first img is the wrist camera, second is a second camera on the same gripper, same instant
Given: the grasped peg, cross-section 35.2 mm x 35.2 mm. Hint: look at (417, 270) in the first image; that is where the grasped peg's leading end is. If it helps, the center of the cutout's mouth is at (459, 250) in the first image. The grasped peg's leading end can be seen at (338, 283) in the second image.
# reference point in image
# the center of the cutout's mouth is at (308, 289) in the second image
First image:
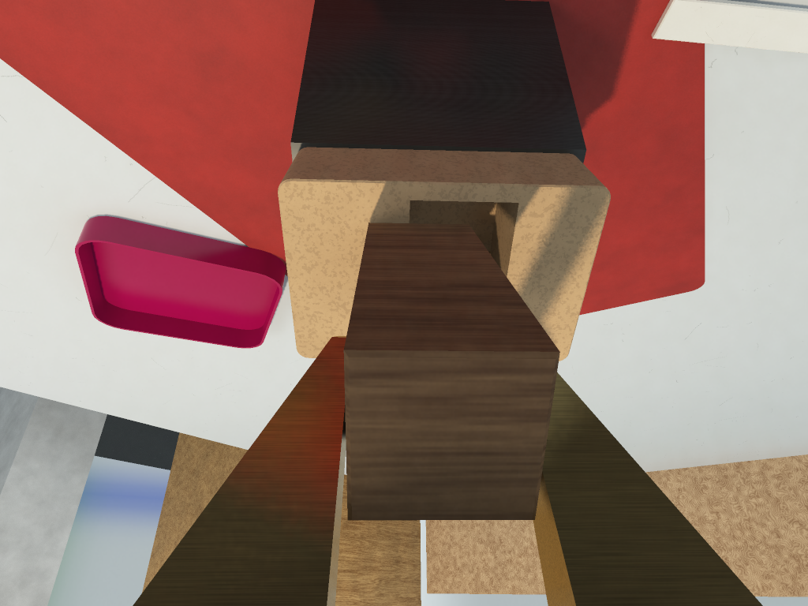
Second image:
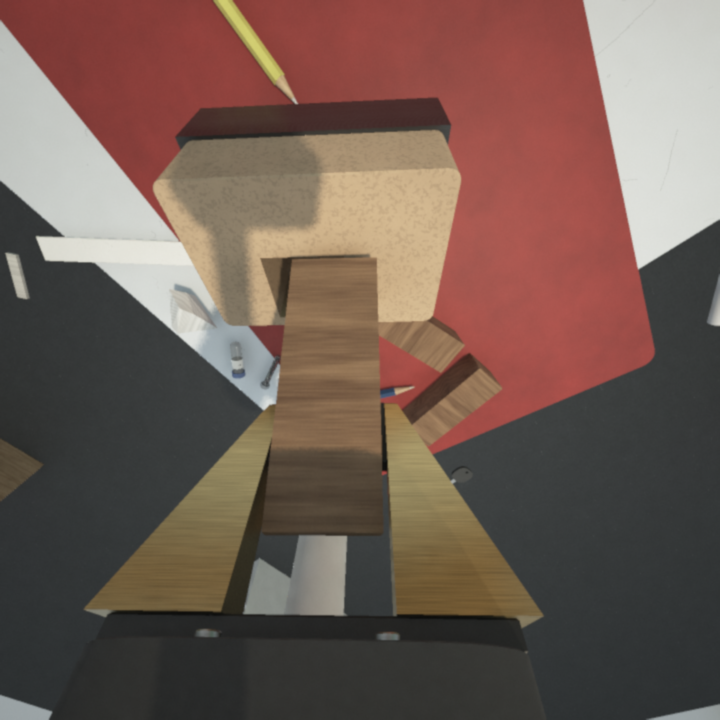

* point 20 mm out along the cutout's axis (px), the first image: (465, 278)
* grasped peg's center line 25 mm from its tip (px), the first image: (421, 294)
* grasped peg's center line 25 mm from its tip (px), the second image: (336, 330)
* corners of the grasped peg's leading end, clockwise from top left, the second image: (294, 259), (374, 257), (374, 303), (309, 304)
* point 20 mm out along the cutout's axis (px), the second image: (304, 318)
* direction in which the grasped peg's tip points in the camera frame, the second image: [0.00, -0.91, 0.40]
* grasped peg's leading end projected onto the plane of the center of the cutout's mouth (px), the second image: (338, 277)
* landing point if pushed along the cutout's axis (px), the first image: (416, 265)
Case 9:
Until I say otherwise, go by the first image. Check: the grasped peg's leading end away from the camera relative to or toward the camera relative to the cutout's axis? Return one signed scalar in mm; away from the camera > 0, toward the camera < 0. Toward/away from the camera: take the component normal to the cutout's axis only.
+3.8
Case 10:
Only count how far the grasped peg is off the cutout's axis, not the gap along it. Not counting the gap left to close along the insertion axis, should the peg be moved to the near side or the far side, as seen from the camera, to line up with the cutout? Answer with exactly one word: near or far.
near
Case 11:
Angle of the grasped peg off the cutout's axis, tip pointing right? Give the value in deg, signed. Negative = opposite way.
-3
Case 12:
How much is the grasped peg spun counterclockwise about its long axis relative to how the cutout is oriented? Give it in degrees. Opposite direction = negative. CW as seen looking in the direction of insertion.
0
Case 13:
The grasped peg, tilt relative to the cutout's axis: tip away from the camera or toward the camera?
away
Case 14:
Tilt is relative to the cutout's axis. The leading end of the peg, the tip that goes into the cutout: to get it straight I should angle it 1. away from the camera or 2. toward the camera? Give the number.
2
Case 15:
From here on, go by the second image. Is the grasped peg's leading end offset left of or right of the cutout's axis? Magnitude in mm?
13.7 mm right
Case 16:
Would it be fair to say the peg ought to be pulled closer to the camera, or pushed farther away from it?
pushed
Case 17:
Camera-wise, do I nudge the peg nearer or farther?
farther
